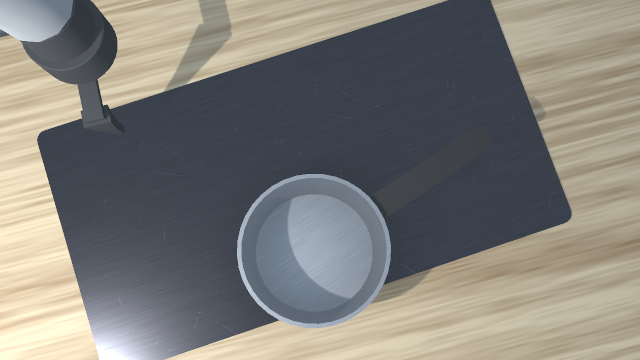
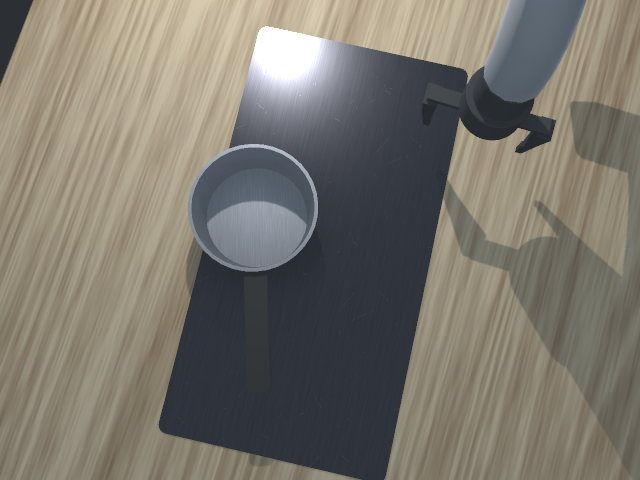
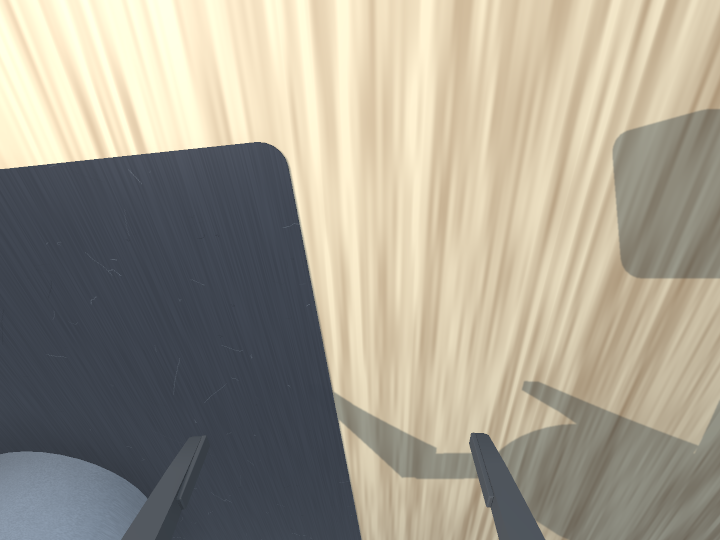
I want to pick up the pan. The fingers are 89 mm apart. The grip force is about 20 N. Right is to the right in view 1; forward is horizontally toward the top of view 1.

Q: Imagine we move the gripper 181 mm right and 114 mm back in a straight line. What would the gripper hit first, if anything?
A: The pan
